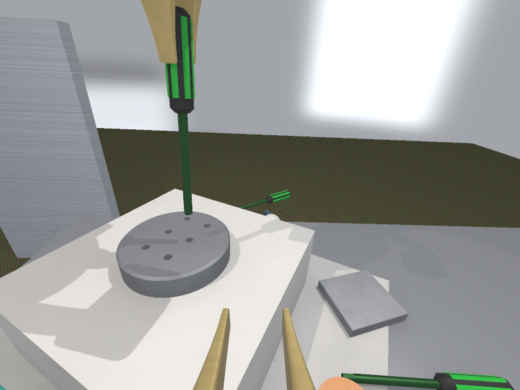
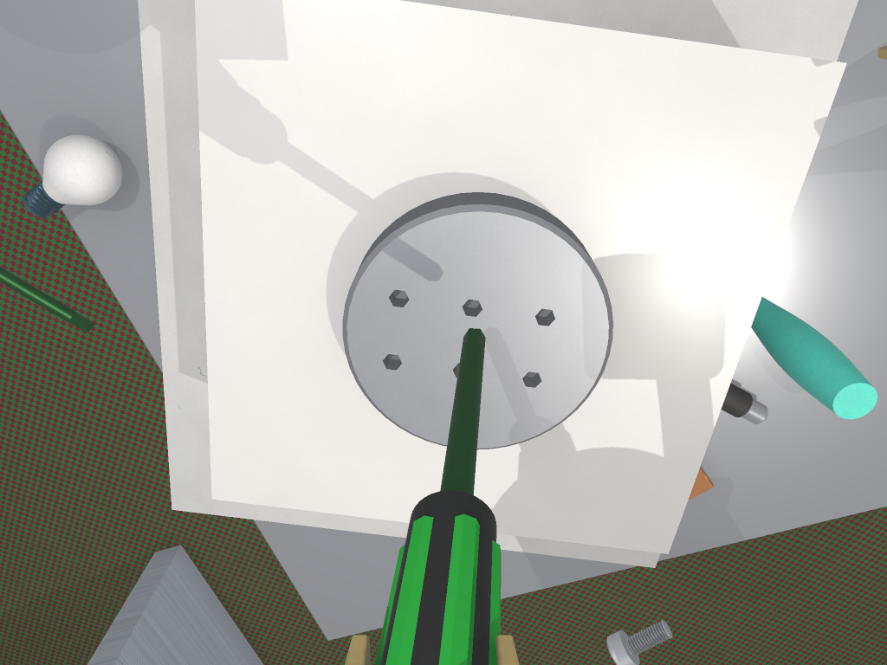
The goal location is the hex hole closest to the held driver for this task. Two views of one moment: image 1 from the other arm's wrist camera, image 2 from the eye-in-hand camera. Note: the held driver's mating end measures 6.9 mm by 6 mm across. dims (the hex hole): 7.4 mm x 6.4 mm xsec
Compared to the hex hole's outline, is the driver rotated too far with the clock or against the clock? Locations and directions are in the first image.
against
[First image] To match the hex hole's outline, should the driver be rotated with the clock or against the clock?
with
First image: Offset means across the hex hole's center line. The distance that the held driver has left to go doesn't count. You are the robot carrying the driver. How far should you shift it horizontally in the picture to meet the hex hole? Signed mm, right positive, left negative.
-1.8 mm
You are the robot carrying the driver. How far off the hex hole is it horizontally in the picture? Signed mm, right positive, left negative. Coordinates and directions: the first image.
+1.8 mm
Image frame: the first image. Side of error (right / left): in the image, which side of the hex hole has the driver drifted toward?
Right
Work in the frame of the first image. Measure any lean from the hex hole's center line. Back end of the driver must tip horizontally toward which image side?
Left
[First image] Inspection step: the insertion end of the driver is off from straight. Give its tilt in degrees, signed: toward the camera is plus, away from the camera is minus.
2.6°
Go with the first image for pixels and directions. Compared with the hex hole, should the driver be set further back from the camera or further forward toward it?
Further back
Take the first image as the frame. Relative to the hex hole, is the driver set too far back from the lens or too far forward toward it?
Too far forward toward the lens, 1.8 mm.
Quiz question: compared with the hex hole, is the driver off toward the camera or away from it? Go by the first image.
Toward it
